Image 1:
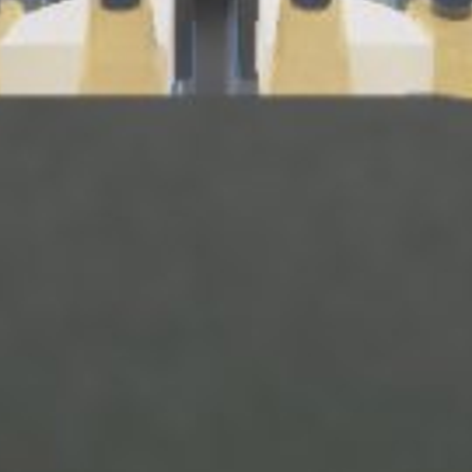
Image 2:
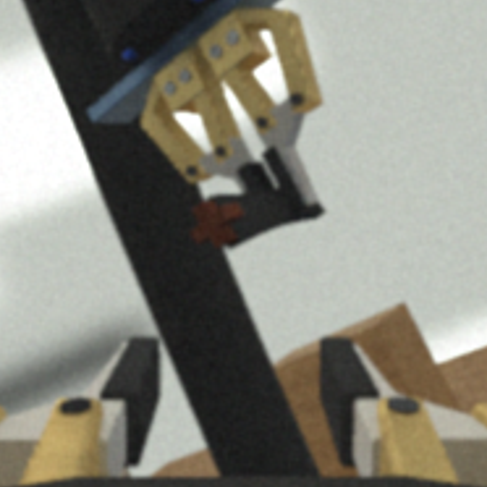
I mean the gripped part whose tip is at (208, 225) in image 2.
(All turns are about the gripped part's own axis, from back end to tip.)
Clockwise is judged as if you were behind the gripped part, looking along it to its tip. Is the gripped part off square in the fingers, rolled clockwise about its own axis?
Yes
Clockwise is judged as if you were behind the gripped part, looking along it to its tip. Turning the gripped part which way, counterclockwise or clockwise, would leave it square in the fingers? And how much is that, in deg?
Counterclockwise, 7°
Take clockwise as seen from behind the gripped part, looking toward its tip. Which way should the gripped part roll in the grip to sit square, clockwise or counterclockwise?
Counterclockwise
